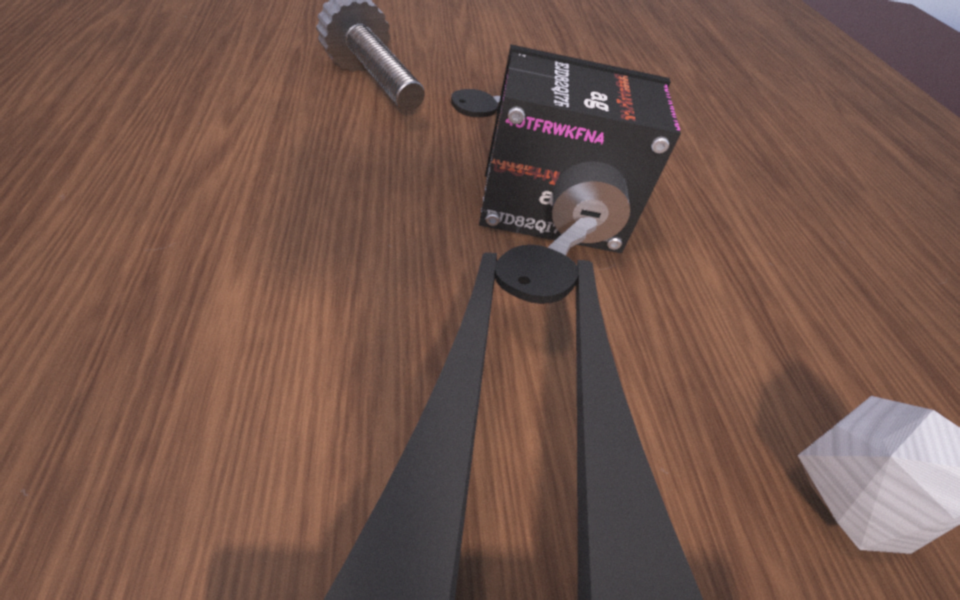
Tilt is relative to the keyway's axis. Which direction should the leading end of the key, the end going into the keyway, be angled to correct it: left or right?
left

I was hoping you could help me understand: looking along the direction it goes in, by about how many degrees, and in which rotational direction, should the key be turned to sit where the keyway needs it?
9° clockwise

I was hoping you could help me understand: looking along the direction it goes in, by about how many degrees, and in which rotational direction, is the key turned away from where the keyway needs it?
9° counterclockwise

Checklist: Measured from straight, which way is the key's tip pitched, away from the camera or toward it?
The tip is pitched 14° away from the camera.
